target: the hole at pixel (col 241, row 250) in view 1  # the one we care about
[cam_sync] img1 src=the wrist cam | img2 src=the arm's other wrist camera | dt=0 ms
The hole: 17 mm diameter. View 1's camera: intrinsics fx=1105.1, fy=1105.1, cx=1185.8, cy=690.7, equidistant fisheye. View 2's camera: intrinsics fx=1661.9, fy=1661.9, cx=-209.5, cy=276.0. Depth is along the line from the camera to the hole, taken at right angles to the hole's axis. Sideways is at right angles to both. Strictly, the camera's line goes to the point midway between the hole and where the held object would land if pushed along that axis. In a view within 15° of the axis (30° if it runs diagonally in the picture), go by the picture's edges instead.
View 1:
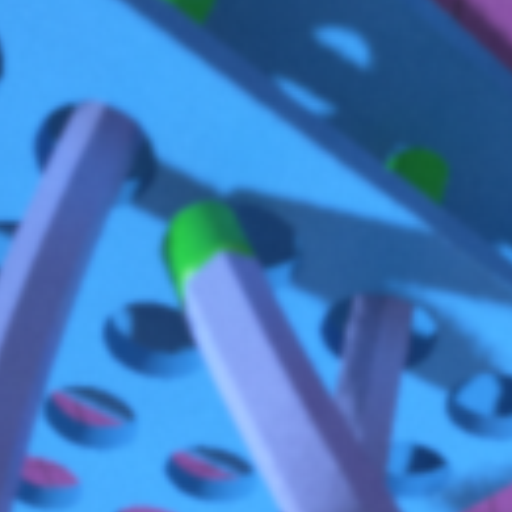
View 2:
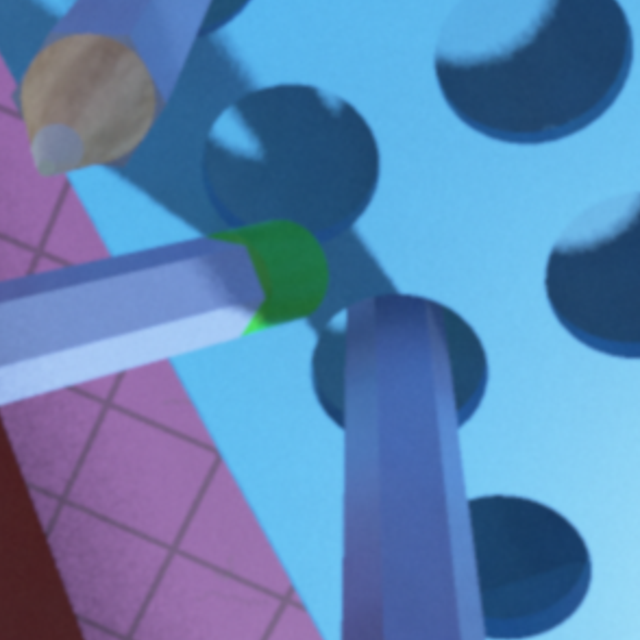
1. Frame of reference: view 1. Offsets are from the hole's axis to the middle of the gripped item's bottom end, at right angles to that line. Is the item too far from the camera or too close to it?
Too close to the camera, by 6.2 mm.
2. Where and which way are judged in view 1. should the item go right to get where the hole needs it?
yes
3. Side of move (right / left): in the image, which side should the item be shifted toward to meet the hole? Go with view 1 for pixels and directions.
Right
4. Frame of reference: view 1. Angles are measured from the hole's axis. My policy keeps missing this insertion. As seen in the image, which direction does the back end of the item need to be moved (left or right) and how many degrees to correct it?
Left, 29 degrees
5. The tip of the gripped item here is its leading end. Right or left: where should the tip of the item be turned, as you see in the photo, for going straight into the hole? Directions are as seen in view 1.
right
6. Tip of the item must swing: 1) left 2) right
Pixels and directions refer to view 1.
2
